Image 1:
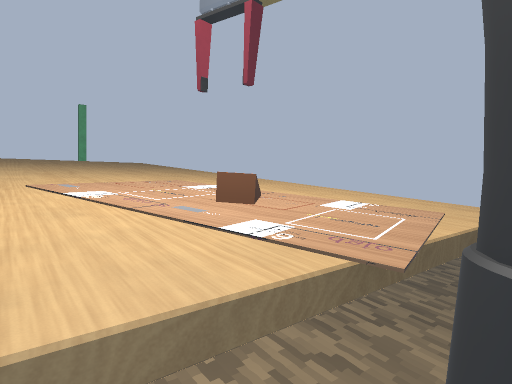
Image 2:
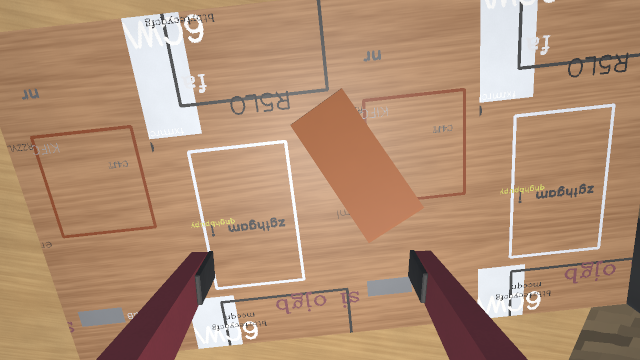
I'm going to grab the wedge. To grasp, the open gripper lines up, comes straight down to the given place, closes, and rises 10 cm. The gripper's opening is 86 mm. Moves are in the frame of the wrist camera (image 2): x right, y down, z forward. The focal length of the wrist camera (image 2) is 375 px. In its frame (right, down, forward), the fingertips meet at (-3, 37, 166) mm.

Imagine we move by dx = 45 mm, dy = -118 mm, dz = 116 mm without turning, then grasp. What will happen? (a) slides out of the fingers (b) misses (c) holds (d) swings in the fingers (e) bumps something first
b

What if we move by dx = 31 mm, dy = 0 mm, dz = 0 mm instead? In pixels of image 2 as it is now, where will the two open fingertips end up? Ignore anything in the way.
(285, 264) and (478, 262)

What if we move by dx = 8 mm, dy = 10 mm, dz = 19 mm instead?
(242, 275) and (416, 274)
